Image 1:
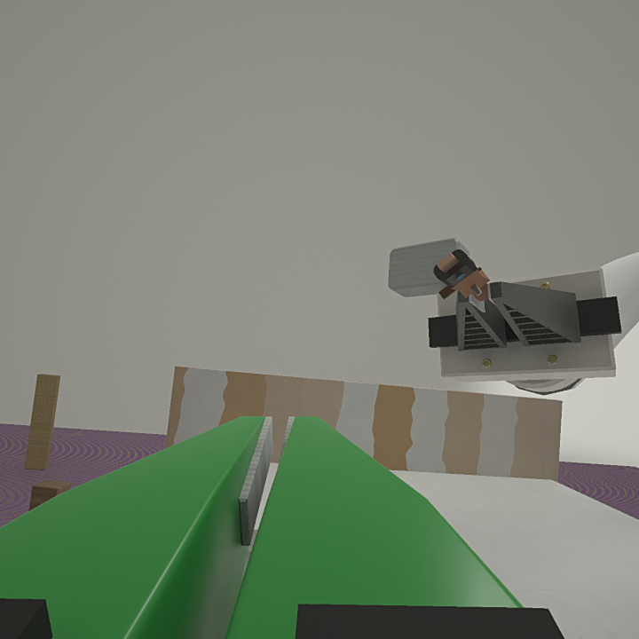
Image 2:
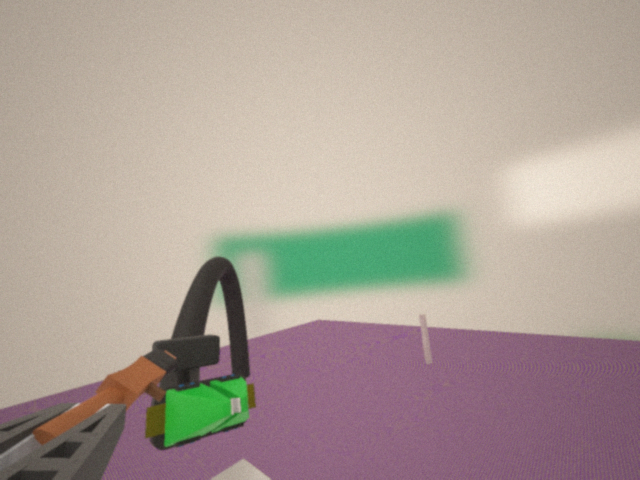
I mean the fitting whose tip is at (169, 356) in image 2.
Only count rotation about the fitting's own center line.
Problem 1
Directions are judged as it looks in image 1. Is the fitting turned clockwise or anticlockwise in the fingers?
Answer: Anticlockwise

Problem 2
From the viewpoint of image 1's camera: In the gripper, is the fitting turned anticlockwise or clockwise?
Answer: Anticlockwise

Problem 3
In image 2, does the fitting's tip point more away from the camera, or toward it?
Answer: Away

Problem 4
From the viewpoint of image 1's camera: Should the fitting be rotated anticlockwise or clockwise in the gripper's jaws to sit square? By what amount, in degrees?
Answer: 30.3° clockwise

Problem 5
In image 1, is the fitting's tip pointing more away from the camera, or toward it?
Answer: Toward
